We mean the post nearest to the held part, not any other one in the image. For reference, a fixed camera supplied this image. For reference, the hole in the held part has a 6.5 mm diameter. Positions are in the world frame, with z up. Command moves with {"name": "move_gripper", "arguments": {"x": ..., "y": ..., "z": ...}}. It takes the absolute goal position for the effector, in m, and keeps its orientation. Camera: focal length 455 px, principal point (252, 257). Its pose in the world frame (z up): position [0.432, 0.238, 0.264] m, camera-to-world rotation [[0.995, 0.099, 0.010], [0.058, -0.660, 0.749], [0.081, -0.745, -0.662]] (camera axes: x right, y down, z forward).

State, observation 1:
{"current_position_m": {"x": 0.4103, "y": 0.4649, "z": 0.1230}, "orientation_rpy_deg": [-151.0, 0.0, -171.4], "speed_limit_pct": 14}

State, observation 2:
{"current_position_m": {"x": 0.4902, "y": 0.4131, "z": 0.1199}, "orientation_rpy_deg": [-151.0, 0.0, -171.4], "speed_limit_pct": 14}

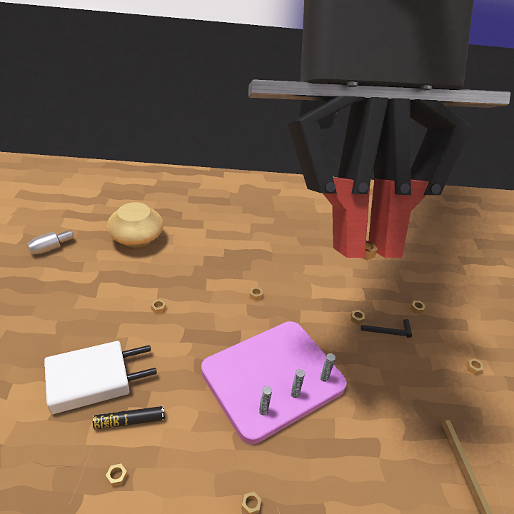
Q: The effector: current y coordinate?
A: 0.4131
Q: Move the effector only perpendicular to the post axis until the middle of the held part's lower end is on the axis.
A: {"name": "move_gripper", "arguments": {"x": 0.4902, "y": 0.4130, "z": 0.1199}}
